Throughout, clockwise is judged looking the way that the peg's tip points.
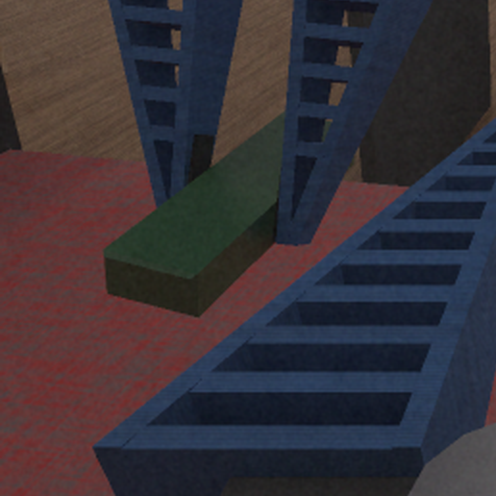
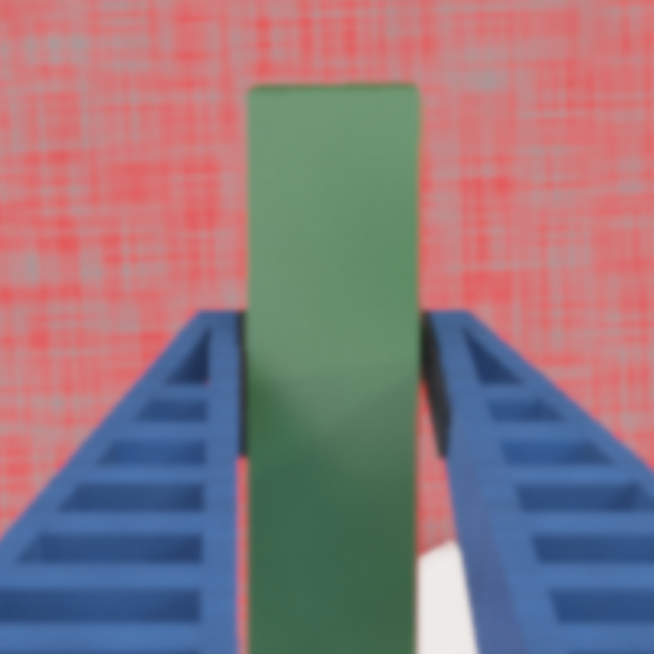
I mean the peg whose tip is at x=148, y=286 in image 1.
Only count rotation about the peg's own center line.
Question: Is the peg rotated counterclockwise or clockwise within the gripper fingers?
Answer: Counterclockwise
